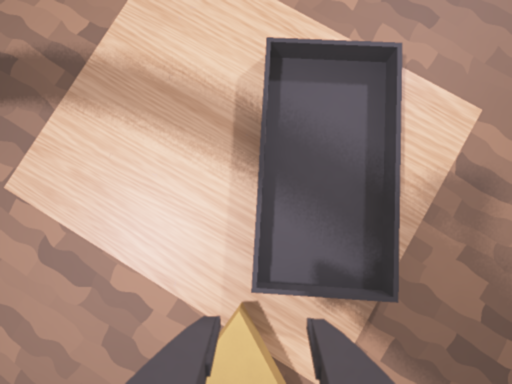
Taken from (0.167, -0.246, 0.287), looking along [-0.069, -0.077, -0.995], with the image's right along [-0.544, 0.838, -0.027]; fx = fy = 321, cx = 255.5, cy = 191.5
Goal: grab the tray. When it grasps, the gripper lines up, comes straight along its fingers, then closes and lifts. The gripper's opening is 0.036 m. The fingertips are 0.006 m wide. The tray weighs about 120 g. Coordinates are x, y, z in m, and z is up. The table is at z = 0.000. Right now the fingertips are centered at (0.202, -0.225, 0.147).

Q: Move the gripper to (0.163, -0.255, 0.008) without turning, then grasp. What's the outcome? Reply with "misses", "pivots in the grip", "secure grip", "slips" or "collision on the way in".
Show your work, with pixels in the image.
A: Open fingertips: (238, 214) and (279, 215)
Their height above the table: 0.008 m
Way in: clear.
The fingers overlap it by 0.022 m from their tips.
Width at the pads: 0.004 m
Once gripped, the pads press on it head-on.
Weight: about 120 g
Center of mass: (324, 168)
The pads can hold that.
Answer: secure grip
